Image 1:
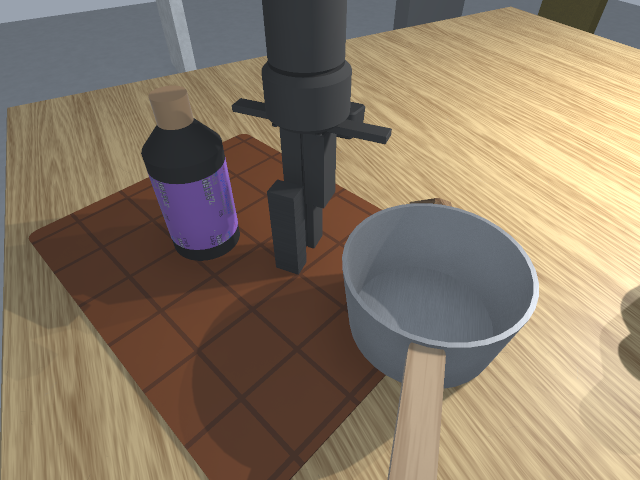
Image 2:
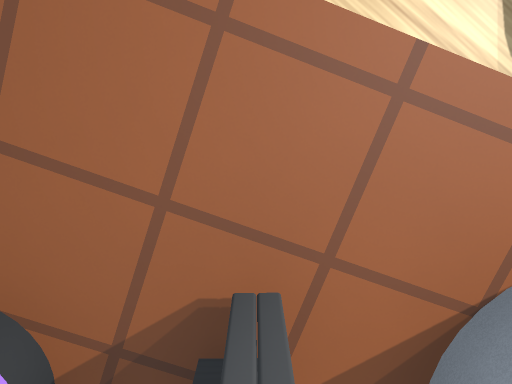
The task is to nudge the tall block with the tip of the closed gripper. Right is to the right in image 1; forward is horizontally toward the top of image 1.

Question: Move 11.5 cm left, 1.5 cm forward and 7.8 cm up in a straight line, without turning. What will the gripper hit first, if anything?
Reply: The tall block
